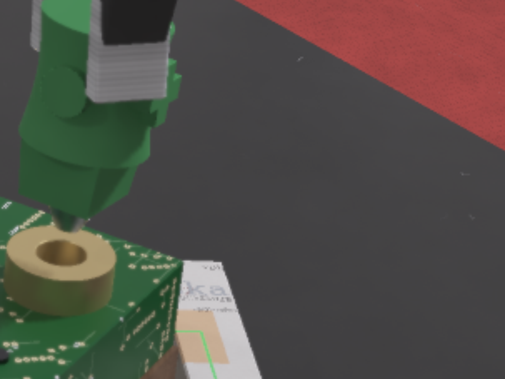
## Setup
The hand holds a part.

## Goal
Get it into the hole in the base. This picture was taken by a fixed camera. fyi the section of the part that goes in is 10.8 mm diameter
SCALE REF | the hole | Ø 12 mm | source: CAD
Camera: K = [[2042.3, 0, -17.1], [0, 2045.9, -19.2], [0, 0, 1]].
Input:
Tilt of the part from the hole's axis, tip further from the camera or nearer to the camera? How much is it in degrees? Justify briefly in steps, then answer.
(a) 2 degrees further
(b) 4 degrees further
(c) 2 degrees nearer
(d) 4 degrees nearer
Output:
If it were straight, the part would be seen about 62° from end-on
It's seen about 66° from end-on
Its upper end leans 66 - 62 = 4° further from the camera, so its tip points nearer to the camera
=> d
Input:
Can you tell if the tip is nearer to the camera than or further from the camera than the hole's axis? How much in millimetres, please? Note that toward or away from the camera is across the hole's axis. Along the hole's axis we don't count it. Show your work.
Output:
Tip at (67, 227), hole at (61, 252)
Gap along the axis ≈ 11.0 mm
Pushed straight in, it lands at (62, 269)
Its miss has a component of 16.9 px nearer to the camera
Scale that way ≈ 2.15 px/mm
Offset = 16.9 / 2.15 = 7.9 mm
=> nearer, 7.9 mm
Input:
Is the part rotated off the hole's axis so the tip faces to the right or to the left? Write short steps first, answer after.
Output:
Tip at (67, 227)
20 mm back along its center line: (83, 146)
If it were straight, that would be at (76, 147)
The difference has a component of 6.9 px to the right
At about 4.5 px/mm, that's 6.9 / 4.5 = 1.5 mm
Its upper end leans asin(1.5 / 20) = 4° that way, so its tip points to the left
=> left
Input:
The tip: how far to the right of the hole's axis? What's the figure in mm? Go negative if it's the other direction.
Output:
0.8
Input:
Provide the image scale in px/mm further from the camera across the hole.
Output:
2.1
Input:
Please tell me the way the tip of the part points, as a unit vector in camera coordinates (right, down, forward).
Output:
[-0.16, 0.94, 0.30]
